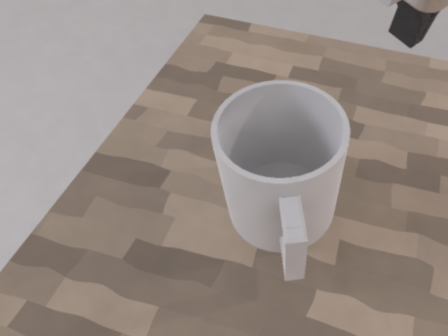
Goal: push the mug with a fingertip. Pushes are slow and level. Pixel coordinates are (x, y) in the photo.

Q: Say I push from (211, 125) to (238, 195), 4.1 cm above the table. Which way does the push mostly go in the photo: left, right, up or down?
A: down

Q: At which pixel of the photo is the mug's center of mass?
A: (282, 182)

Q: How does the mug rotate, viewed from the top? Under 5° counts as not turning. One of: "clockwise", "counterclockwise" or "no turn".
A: counterclockwise
